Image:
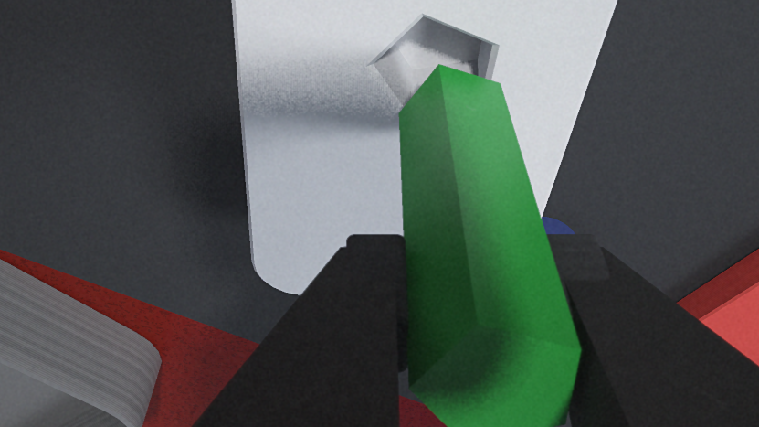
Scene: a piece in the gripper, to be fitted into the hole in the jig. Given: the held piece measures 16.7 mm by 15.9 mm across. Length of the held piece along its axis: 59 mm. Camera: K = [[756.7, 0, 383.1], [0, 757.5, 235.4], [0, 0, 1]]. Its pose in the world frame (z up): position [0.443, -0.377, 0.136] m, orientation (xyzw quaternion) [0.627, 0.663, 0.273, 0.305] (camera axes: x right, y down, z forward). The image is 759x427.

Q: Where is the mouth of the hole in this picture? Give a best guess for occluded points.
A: (435, 74)
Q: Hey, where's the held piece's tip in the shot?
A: (453, 113)
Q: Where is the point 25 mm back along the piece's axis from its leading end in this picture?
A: (467, 197)
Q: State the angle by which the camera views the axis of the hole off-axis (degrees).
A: 36
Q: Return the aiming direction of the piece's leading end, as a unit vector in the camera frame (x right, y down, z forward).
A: [0.00, -0.58, 0.81]
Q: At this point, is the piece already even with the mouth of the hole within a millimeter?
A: No
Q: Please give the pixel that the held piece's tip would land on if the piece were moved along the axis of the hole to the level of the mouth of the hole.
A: (453, 88)
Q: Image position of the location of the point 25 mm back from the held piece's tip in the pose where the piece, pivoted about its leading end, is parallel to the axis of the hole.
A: (453, 228)
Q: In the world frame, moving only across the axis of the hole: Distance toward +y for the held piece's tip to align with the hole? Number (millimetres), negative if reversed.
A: -3.2
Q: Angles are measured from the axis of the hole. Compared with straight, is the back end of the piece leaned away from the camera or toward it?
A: Toward the camera
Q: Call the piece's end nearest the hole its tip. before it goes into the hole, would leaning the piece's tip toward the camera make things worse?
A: no
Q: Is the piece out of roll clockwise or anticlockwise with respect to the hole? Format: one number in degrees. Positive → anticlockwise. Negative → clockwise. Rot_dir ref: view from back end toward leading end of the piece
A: +5
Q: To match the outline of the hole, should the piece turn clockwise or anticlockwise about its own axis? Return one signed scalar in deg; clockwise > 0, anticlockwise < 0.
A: +5
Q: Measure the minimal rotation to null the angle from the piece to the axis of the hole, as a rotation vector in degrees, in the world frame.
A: [3, 13, 0]
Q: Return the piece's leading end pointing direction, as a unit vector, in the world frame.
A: [0.22, -0.05, -0.97]
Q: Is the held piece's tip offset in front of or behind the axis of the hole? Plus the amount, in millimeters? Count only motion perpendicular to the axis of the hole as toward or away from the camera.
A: 2.8 mm behind
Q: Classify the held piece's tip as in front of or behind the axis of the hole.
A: Behind
